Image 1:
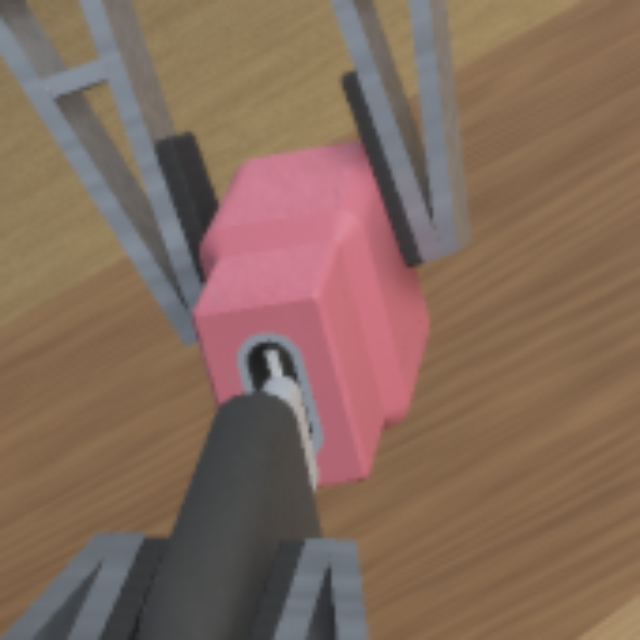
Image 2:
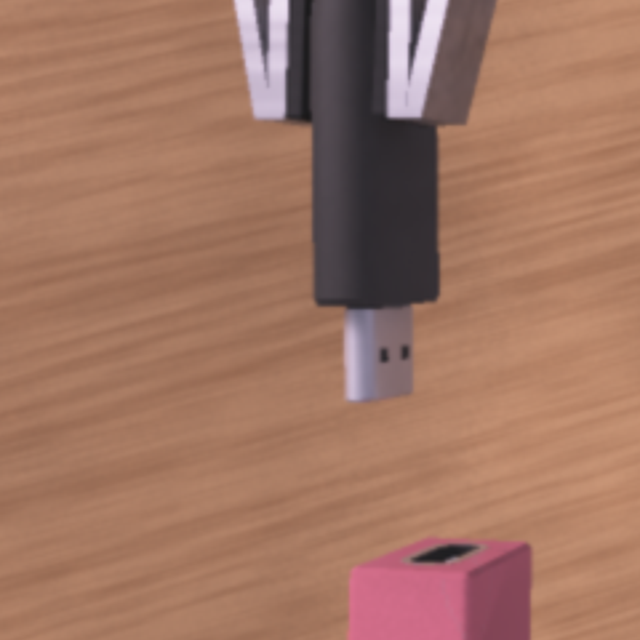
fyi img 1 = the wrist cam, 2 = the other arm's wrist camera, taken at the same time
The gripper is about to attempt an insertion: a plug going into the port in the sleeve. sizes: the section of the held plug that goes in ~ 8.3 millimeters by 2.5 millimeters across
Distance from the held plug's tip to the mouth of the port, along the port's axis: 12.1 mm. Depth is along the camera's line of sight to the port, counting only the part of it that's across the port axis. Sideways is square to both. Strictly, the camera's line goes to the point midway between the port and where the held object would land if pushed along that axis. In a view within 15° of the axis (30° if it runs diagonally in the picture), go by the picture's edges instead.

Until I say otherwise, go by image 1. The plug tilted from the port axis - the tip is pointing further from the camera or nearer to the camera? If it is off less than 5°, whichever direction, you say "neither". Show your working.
If it were straight, the plug would be seen about 33° from end-on
It's seen about 31° from end-on
Its tail end leans 33 - 31 = 2° nearer to the camera, so its tip points further from the camera
Answer: neither

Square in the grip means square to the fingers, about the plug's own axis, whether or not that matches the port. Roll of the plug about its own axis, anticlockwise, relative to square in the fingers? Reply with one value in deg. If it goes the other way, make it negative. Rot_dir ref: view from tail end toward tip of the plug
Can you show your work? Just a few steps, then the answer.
Across its tip, its midline runs from (271, 434) to (310, 429)
Square in the fingers, that would run from (271, 432) to (310, 432)
So it's rolled about 9° anticlockwise
Answer: 9

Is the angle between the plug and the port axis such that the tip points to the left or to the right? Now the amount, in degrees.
Left, 1°

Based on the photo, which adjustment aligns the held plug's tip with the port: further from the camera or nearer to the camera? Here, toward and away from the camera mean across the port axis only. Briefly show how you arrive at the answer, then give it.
Image 1: tip at (290, 432), port at (280, 398)
Image 2: tip at (380, 398), port at (445, 553)
Let g be the gap along the axis, d the offset away from image 1's camera, and s the offset to the right in image 1
s ≈ 1.4 mm
In image 1 it looks 1.8 mm out along the axis: 0.53 g + 0.85 d - 0.01 s = 1.8
In image 2 it looks 11.5 mm out along the axis: 0.99 g + 0.1 d + 0.13 s = 11.5
Solving: g = 12.0 mm, d = -5.3 mm
Answer: Further

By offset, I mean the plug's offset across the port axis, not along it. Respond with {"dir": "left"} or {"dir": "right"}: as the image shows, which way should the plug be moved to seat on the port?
{"dir": "left"}

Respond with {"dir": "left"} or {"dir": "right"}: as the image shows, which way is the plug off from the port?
{"dir": "right"}
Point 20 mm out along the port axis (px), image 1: (219, 565)
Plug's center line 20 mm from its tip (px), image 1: (235, 614)
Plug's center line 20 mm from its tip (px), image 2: (377, 131)
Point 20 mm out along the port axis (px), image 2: (452, 292)
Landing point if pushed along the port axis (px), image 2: (376, 559)
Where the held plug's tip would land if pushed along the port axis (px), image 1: (322, 340)
